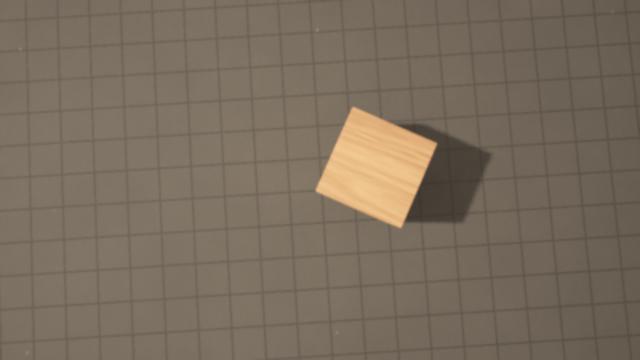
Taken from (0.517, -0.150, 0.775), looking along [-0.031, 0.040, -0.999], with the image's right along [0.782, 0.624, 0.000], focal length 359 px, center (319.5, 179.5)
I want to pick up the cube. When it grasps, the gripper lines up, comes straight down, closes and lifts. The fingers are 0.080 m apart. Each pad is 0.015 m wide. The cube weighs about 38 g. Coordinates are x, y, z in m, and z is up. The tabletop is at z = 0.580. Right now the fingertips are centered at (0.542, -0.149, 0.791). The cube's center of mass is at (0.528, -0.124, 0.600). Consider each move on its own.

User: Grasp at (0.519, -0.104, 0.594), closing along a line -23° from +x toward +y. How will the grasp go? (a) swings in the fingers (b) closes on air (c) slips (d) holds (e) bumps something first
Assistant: c

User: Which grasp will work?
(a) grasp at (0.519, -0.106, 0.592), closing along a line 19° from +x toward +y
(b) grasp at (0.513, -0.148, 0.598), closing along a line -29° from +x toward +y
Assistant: (a)

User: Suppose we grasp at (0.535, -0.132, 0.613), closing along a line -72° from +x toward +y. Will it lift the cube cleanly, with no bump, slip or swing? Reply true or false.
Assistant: true

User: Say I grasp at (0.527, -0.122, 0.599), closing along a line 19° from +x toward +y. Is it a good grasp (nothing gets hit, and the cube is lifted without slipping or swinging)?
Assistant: Yes

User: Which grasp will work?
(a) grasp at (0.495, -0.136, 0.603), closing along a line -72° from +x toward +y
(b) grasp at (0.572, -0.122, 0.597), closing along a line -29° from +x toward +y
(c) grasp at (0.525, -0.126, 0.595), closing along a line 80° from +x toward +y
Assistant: (c)

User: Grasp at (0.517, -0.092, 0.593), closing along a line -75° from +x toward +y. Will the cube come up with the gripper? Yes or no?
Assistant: No
